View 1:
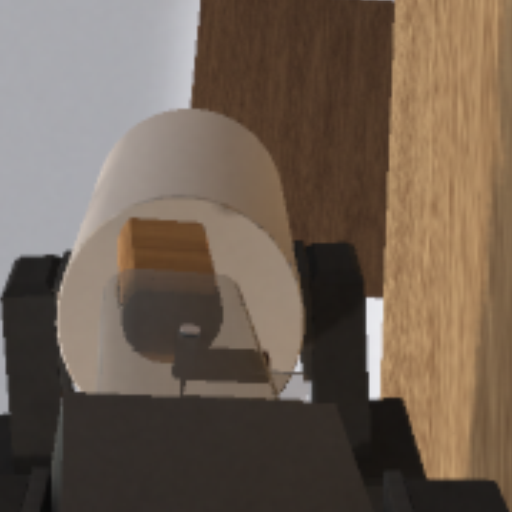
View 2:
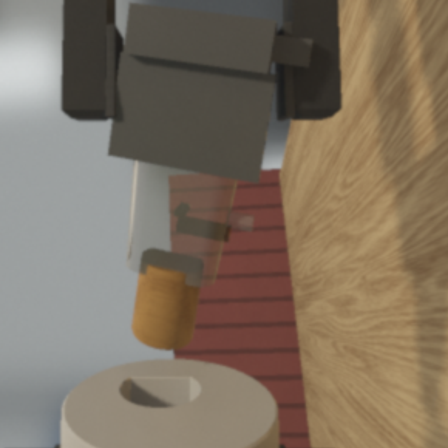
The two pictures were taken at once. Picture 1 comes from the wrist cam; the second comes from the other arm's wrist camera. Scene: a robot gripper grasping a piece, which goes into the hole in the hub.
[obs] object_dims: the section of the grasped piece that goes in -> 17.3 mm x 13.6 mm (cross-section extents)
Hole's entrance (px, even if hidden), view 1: [166, 289]
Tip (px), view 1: [161, 242]
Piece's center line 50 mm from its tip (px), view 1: [194, 459]
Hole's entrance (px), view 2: [159, 387]
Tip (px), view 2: [161, 332]
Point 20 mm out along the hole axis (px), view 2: [160, 304]
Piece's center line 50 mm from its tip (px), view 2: [187, 156]
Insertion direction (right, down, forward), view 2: [0.00, 0.99, -0.10]
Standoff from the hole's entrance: 8.8 mm
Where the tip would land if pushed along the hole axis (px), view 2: [161, 366]
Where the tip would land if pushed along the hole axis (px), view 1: [164, 223]
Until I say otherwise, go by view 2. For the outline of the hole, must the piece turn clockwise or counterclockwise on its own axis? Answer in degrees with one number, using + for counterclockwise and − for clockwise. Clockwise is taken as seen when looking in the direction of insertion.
+11.8
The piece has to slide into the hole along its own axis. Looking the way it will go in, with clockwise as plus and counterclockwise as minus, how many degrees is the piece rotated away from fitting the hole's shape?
+11.8°
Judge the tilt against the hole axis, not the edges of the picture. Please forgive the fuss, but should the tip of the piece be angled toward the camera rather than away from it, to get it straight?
Yes
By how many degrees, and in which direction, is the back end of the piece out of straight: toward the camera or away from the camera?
11.9°, toward the camera
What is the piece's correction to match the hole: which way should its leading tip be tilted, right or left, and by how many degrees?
Right, 7.8 degrees
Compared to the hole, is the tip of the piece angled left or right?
Left.
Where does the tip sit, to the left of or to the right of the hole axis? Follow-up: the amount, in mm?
Right, 0.5 mm
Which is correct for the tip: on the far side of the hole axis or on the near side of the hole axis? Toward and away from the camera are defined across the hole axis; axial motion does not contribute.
Far side
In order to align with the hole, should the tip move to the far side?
No
